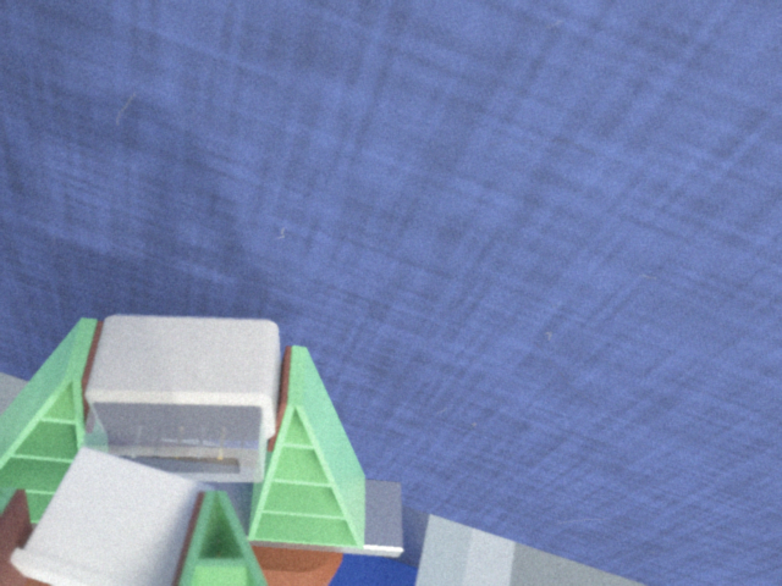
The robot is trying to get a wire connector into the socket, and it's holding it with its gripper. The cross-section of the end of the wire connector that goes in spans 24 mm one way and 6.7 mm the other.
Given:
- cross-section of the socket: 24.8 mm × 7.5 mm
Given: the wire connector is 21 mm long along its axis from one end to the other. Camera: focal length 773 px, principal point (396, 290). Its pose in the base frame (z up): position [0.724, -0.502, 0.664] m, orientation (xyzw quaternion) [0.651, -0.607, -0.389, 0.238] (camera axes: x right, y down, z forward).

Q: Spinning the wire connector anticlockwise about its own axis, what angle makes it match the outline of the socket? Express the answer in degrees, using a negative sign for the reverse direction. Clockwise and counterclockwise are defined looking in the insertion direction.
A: 4
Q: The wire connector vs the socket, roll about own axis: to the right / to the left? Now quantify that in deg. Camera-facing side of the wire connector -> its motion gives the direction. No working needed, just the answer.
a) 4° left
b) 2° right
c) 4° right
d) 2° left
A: c
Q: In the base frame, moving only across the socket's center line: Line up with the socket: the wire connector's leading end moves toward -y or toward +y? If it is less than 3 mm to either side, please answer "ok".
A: ok
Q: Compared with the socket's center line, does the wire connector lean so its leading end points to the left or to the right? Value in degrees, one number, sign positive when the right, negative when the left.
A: 15
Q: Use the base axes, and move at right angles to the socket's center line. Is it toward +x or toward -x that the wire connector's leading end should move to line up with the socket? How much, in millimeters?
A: -x, 16 mm
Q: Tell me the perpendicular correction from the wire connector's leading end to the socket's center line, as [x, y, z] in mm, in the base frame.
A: [-15.8, 1.2, 0.3]
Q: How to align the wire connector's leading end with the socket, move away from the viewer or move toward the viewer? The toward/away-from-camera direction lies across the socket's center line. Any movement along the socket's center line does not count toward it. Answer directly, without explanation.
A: away
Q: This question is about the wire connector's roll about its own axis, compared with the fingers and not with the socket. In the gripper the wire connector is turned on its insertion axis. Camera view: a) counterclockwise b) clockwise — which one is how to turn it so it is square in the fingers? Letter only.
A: a
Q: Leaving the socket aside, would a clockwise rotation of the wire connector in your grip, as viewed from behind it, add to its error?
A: Yes
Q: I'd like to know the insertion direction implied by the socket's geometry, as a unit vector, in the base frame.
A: [0.00, 0.23, -0.97]
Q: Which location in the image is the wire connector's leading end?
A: (150, 473)
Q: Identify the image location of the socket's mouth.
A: (175, 464)
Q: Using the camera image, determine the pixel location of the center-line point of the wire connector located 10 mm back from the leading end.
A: (123, 528)
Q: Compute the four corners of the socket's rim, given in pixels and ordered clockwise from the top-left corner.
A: (106, 455), (238, 457), (241, 473), (114, 471)
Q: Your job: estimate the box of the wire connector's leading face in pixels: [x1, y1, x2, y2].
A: [80, 444, 217, 501]
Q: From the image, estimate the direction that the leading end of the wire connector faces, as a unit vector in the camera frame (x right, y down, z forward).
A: [0.25, -0.76, 0.60]
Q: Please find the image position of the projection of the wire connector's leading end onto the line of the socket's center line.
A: (168, 508)
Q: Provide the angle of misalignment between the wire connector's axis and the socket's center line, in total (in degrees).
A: 15°
